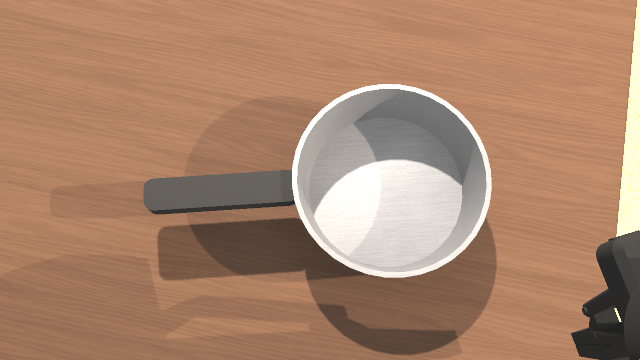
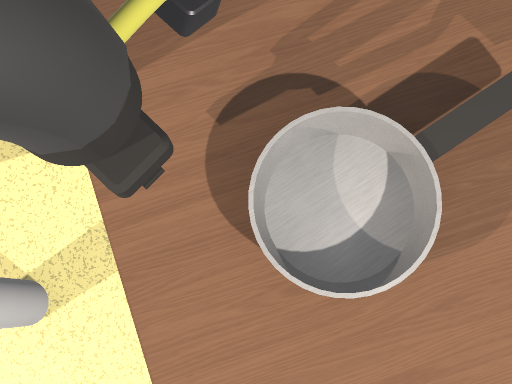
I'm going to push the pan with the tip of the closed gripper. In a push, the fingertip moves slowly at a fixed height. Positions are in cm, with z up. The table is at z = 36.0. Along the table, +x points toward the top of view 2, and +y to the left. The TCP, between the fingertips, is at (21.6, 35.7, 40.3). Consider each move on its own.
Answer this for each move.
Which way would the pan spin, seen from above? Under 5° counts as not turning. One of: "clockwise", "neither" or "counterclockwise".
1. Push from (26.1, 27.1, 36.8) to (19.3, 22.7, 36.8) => counterclockwise
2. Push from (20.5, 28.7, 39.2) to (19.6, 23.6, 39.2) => neither
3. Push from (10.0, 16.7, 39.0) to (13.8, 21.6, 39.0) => clockwise
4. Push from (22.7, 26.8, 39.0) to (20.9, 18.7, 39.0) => clockwise
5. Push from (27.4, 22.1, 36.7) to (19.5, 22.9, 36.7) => counterclockwise
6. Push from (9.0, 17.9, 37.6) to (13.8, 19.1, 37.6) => neither
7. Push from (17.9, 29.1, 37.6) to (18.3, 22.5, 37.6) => neither
